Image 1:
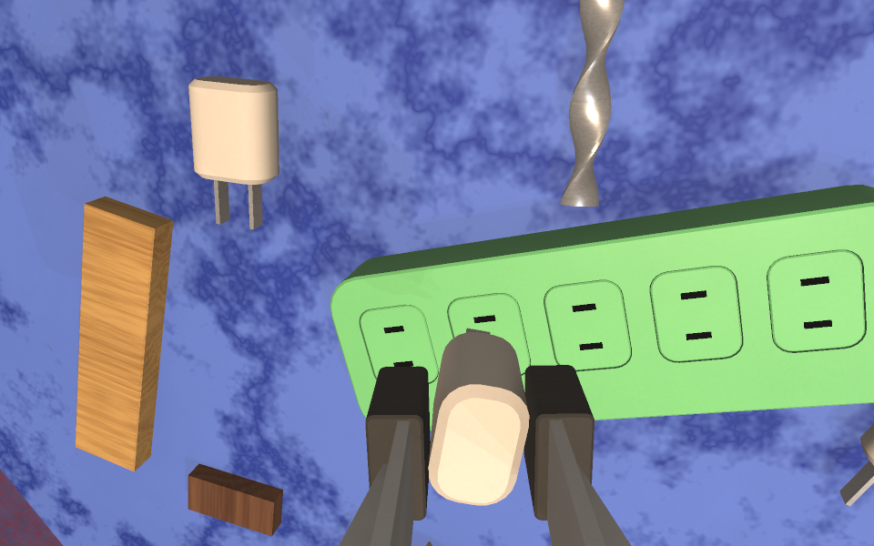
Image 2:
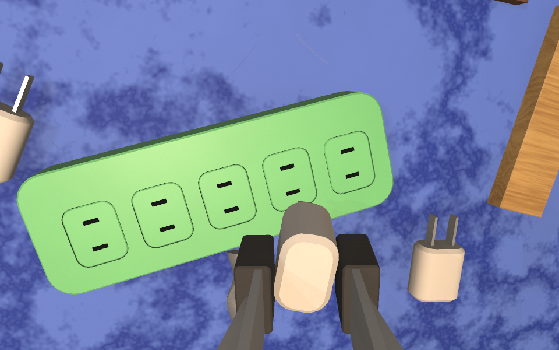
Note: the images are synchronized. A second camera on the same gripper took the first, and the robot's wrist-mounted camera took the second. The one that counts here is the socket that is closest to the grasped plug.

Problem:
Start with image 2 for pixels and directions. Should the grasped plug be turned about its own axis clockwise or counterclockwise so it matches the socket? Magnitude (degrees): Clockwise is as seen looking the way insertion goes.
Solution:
Counterclockwise, 23°
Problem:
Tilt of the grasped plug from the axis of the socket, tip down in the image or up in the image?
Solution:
Up
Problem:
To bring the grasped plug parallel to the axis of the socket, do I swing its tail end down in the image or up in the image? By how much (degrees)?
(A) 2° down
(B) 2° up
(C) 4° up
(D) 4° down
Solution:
C
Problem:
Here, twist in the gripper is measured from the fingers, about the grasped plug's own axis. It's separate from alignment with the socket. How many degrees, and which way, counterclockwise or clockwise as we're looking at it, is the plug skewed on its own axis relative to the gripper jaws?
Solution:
11 degrees clockwise
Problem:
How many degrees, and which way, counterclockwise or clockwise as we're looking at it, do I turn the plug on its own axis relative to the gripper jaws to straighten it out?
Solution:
11 degrees counterclockwise
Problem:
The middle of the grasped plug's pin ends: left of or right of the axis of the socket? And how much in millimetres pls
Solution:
Left, 1.0 mm
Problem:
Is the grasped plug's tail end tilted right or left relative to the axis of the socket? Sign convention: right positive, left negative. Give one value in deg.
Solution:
-13
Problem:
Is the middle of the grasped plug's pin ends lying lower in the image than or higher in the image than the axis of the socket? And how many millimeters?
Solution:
Lower, 9.3 mm
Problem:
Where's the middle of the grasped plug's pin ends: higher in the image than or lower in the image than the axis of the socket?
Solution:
Lower
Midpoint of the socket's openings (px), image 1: [488, 337]
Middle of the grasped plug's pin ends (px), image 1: [473, 353]
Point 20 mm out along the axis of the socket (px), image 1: [476, 368]
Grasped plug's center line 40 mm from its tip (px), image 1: [477, 430]
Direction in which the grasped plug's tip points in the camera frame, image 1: [0.03, -0.28, 0.96]
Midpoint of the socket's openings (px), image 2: [290, 179]
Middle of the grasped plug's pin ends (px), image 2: [302, 217]
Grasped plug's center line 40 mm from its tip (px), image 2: [305, 264]
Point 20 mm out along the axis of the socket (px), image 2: [300, 190]
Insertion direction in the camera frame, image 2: [-0.19, -0.21, 0.96]
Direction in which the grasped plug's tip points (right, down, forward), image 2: [0.03, -0.28, 0.96]
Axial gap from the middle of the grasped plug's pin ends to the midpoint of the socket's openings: 29.1 mm
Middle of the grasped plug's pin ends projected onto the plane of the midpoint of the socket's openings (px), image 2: [288, 198]
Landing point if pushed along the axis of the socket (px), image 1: [492, 310]
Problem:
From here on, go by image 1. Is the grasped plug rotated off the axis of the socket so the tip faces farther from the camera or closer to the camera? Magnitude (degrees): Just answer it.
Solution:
Farther, 8°
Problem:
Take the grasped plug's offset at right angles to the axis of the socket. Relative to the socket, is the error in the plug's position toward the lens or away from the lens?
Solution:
Toward the lens
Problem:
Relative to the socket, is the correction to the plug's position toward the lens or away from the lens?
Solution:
Away from the lens
